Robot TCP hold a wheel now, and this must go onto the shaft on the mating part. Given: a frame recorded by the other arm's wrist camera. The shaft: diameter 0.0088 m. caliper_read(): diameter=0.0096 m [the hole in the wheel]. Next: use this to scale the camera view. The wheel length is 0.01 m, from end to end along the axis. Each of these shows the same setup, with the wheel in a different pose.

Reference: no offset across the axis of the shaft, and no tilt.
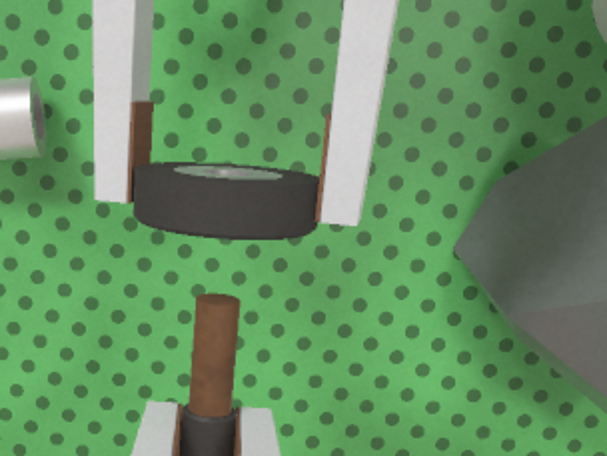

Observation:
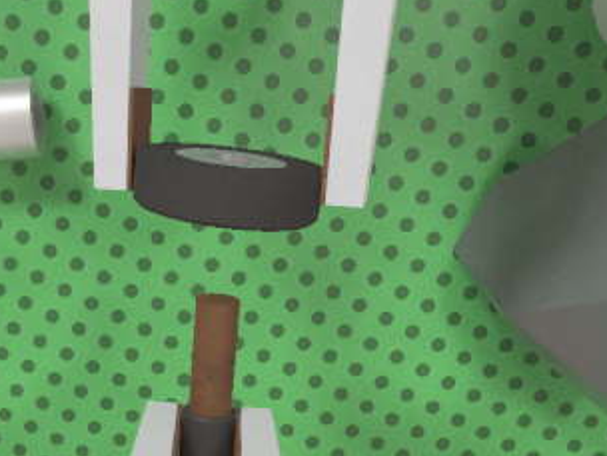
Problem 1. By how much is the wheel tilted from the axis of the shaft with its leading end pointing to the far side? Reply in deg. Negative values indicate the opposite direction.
3
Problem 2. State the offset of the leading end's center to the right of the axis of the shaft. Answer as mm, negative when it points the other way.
0
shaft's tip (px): [218, 299]

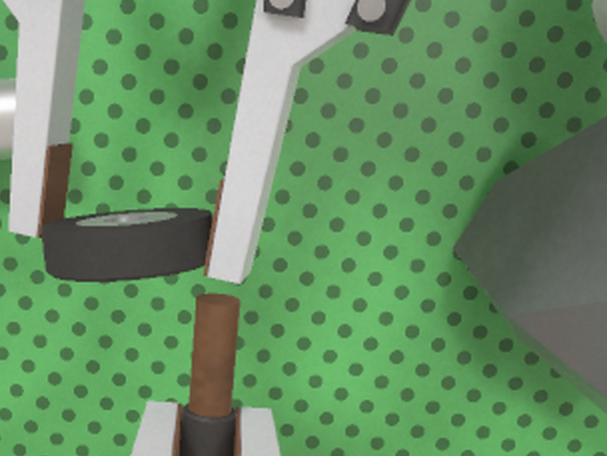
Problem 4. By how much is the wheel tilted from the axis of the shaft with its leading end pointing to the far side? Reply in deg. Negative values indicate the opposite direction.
-3
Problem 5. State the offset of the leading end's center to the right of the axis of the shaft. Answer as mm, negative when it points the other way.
-18
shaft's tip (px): [218, 299]

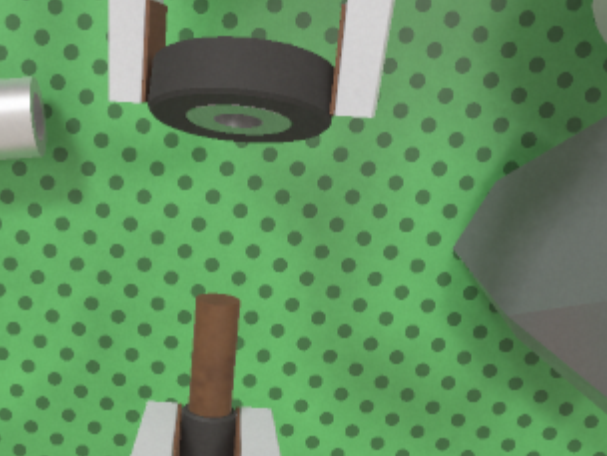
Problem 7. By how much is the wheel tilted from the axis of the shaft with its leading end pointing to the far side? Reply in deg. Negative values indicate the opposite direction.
-17
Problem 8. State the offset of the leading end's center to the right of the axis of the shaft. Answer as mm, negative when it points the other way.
1
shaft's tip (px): [218, 299]

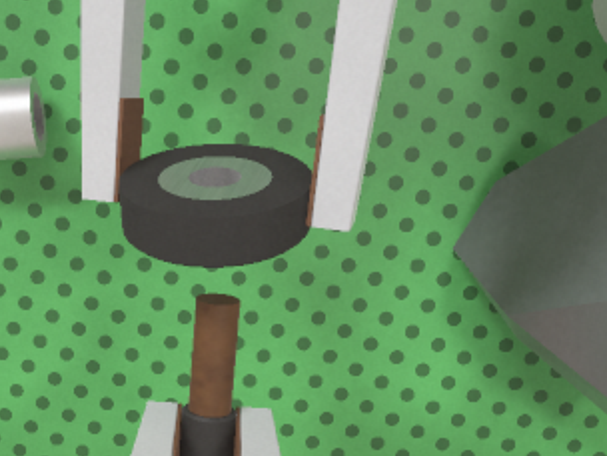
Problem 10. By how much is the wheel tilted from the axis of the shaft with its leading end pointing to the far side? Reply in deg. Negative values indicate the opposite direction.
16
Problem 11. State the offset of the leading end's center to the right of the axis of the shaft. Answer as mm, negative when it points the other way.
-2
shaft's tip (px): [218, 299]

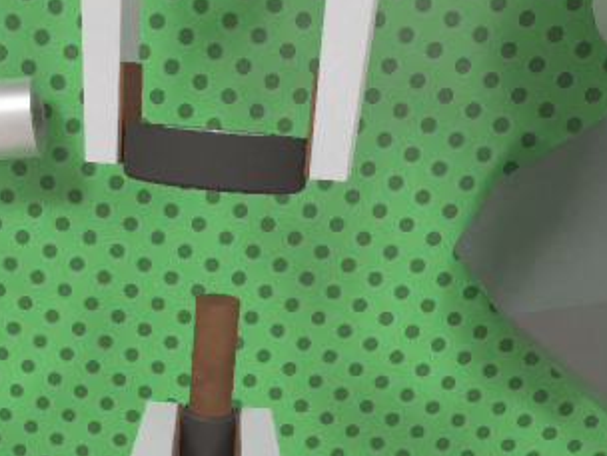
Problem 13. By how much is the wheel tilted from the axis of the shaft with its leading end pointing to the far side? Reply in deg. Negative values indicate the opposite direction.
-1
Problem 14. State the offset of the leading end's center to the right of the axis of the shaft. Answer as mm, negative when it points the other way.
-3
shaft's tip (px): [218, 299]
